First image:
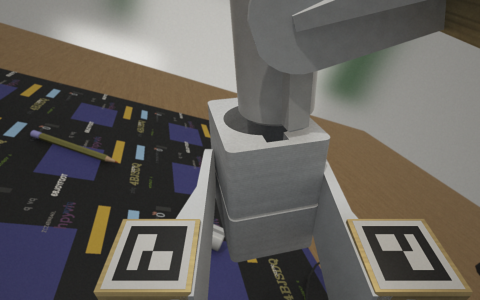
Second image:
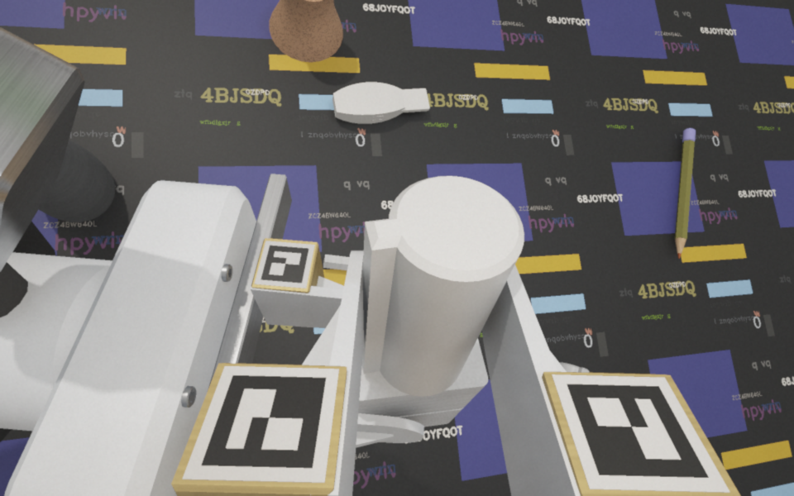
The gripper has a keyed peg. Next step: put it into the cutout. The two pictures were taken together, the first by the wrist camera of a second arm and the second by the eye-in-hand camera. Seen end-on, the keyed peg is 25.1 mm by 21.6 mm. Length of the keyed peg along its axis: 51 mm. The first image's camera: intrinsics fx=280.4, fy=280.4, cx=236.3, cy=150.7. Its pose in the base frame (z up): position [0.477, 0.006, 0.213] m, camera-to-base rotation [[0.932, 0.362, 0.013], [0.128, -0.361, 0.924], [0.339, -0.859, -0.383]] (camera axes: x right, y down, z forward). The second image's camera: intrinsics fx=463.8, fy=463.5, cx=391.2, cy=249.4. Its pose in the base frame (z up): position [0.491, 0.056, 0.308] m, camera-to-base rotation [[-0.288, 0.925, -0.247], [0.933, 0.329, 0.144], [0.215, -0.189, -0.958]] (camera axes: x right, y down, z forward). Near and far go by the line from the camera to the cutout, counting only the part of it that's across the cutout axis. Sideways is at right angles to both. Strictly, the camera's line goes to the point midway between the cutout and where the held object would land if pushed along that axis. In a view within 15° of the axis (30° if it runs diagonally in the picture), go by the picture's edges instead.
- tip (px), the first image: (275, 109)
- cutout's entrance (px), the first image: (261, 117)
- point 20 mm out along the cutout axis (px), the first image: (262, 44)
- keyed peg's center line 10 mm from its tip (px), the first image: (275, 76)
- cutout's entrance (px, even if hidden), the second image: (413, 340)
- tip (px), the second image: (418, 354)
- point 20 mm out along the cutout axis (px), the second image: (428, 304)
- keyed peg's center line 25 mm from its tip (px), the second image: (433, 303)
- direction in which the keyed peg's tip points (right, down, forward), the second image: [-0.07, 0.60, 0.80]
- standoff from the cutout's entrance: 1.7 mm
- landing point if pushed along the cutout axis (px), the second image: (417, 356)
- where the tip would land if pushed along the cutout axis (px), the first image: (275, 115)
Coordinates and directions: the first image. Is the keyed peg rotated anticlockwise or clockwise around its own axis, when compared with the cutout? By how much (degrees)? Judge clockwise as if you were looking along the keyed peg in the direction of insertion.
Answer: 4 degrees anticlockwise
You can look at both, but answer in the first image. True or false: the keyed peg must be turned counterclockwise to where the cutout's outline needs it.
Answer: False
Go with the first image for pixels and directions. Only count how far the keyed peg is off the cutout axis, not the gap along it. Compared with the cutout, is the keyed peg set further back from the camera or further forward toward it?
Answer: Further back
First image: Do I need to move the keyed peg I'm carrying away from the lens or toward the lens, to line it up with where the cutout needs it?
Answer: I need to move it toward the lens.
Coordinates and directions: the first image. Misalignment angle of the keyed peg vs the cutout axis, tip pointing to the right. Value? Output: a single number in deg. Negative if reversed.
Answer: 3
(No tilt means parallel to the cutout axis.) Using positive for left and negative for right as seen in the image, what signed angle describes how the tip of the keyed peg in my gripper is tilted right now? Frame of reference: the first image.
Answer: -3°
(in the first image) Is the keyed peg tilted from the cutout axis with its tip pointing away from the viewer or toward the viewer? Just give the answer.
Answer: away
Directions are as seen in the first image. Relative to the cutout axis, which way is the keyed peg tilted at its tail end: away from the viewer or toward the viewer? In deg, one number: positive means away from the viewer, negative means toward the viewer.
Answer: -3
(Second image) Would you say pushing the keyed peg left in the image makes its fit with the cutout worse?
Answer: No
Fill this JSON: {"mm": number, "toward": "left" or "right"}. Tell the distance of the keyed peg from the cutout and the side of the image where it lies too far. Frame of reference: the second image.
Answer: {"mm": 2.7, "toward": "right"}
